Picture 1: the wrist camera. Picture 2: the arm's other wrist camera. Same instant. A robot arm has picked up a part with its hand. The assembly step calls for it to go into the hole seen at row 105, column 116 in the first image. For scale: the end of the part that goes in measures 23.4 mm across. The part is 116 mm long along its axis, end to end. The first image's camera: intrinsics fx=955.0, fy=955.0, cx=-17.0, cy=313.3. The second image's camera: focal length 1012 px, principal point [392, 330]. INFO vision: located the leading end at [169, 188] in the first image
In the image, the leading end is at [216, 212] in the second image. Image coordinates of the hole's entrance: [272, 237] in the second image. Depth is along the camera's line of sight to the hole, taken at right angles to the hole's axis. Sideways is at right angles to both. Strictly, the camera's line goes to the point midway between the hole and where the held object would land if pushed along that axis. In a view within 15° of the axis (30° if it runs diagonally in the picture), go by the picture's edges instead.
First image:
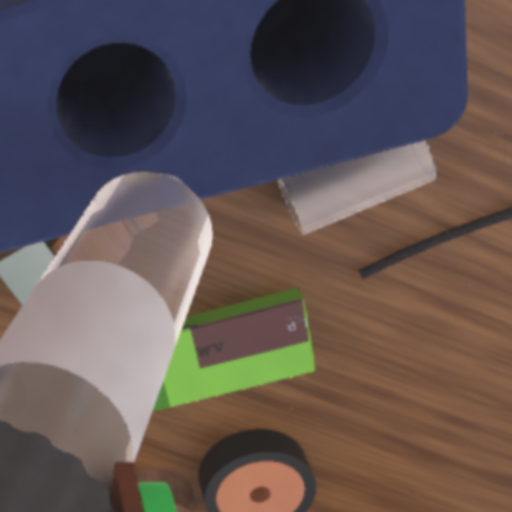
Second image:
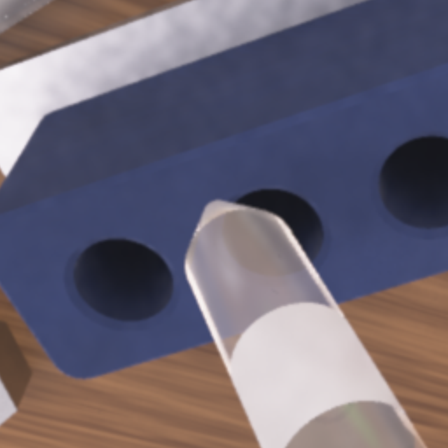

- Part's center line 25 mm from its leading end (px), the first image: [142, 240]
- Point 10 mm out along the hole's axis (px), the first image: [122, 122]
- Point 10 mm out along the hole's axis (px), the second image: [269, 259]
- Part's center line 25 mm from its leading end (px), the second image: [246, 268]
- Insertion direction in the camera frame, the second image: [-0.03, -0.59, 0.81]
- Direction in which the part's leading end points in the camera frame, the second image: [-0.37, -0.55, 0.75]
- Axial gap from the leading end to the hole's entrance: 10.9 mm
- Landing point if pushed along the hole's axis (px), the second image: [222, 189]
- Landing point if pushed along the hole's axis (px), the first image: [160, 167]

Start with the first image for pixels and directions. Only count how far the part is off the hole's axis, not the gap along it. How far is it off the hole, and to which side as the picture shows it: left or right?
4.0 mm to the right

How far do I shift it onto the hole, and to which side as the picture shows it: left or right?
4.0 mm to the left

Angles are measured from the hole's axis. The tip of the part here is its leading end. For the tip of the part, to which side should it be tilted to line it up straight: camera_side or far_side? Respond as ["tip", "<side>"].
["tip", "camera_side"]

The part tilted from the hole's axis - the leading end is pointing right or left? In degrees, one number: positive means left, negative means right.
-18.0

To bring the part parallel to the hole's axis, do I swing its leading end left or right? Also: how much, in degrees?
18.0° left

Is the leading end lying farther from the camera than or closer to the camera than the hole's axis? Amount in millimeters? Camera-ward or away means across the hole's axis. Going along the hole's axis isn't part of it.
16.6 mm farther
